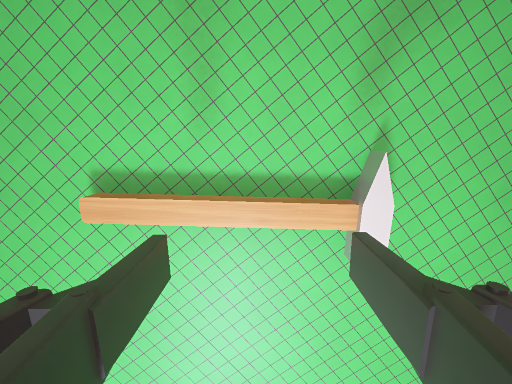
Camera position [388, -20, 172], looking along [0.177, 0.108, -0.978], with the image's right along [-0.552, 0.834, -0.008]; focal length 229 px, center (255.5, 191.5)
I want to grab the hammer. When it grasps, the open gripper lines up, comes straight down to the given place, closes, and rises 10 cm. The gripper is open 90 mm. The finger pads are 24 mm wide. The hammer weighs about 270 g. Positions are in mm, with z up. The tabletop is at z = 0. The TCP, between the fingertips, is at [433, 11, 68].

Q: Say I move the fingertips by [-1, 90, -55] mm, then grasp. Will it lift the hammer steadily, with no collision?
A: No.

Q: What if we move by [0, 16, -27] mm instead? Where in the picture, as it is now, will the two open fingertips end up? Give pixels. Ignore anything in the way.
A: [208, 249] and [353, 247]

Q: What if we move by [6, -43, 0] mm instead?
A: [84, 219] and [271, 217]

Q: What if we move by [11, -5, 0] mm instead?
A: [149, 267] and [329, 265]

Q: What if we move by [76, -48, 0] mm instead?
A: [20, 319] and [189, 317]

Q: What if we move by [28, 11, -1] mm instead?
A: [162, 306] and [333, 304]

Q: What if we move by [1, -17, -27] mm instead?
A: [159, 222] and [309, 220]
